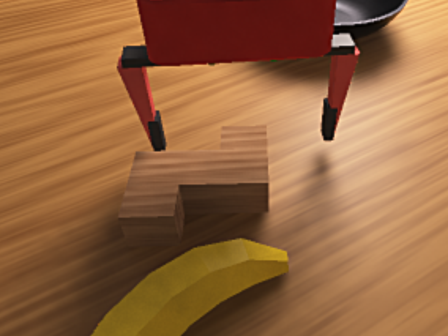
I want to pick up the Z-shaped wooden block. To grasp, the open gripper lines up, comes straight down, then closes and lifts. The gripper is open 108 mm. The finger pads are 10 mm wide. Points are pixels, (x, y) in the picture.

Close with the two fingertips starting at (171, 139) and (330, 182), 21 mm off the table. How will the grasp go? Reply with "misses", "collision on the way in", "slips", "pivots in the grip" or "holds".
holds
